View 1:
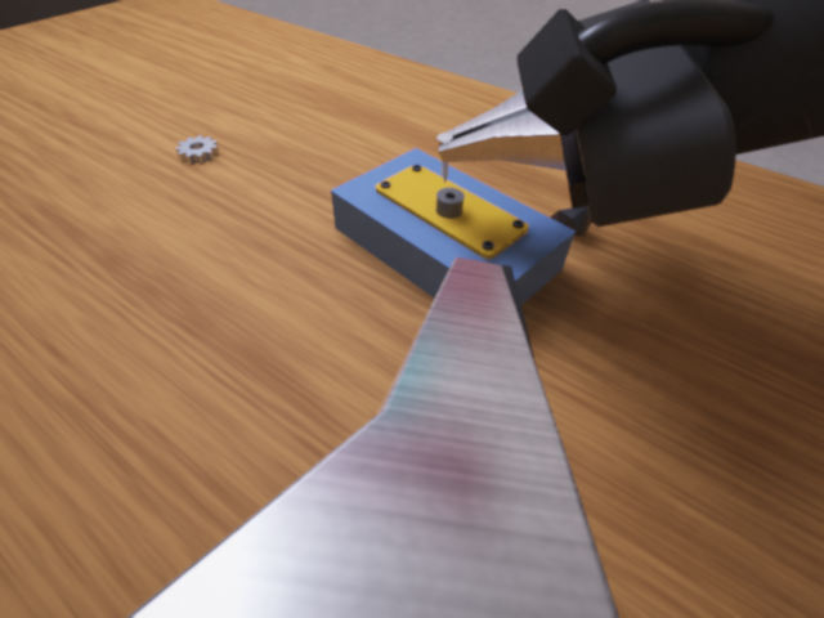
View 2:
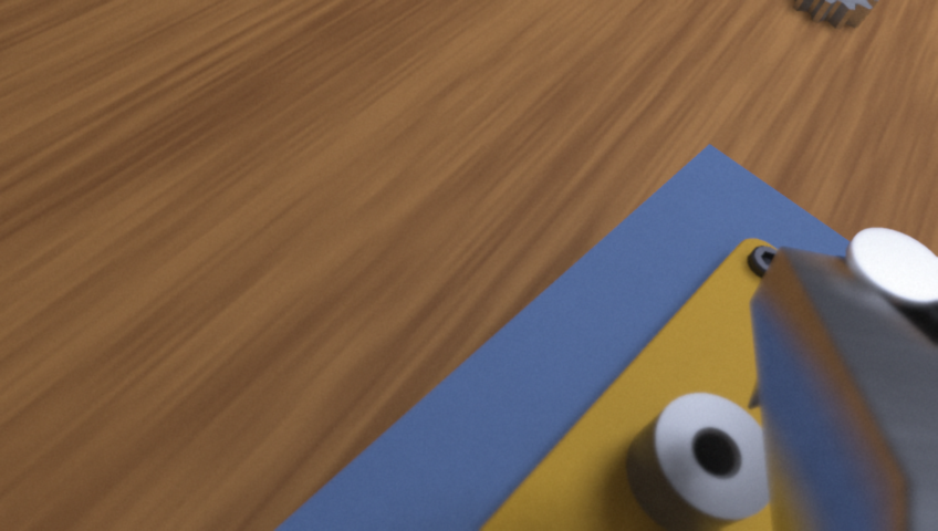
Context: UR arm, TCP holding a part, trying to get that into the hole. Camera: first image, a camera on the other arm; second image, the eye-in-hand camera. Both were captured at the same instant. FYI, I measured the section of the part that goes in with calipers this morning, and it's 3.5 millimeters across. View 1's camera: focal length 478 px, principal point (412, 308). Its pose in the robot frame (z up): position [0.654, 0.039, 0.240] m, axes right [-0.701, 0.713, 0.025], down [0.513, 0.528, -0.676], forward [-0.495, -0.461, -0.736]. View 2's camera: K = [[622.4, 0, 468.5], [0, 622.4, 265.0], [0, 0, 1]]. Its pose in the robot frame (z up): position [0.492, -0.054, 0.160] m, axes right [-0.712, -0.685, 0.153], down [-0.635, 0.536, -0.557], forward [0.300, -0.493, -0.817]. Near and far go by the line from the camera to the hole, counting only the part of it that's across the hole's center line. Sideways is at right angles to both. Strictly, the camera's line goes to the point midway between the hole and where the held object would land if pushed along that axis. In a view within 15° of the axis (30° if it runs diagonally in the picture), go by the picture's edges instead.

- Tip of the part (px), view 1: (445, 183)
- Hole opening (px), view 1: (450, 195)
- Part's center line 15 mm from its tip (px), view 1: (445, 158)
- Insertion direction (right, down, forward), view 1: [-0.03, 0.68, 0.74]
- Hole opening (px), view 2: (716, 452)
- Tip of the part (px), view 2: (750, 407)
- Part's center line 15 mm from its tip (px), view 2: (821, 338)
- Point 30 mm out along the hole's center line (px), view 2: (890, 338)
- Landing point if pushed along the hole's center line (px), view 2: (723, 426)
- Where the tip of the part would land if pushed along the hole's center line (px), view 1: (444, 193)
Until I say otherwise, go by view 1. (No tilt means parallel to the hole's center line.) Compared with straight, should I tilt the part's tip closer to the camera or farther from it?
Closer to the camera.
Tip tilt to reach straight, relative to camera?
2.5° toward the camera.
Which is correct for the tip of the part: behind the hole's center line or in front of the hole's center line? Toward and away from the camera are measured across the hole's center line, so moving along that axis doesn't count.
Behind
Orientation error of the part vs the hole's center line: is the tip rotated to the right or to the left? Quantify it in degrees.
4.4 degrees right
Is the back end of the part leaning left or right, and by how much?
Left, 4.4°
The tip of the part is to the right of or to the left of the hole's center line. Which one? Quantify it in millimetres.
3.6 mm left
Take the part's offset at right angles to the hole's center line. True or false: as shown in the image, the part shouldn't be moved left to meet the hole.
True
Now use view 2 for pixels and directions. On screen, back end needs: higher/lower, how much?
Lower, 5.0°
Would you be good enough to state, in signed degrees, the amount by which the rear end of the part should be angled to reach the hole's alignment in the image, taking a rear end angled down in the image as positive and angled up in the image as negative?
+5.0°
